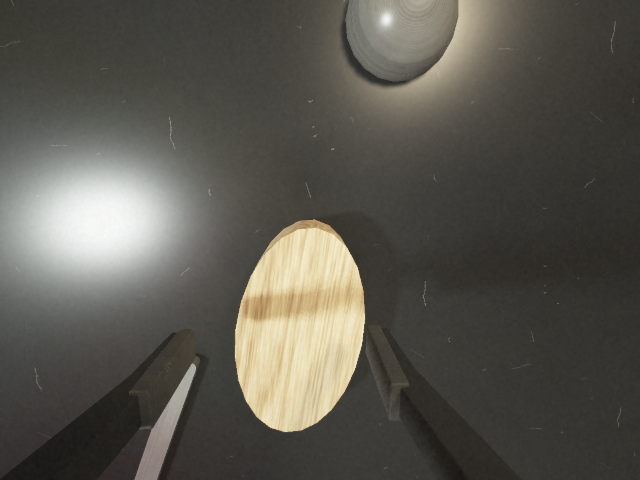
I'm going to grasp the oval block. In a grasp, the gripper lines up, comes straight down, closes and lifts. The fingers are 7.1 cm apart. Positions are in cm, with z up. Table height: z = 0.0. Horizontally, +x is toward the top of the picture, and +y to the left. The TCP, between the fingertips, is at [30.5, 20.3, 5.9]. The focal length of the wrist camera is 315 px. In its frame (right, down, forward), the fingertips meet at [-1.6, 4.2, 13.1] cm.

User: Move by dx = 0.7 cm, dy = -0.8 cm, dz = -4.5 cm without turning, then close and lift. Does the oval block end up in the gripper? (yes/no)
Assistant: yes
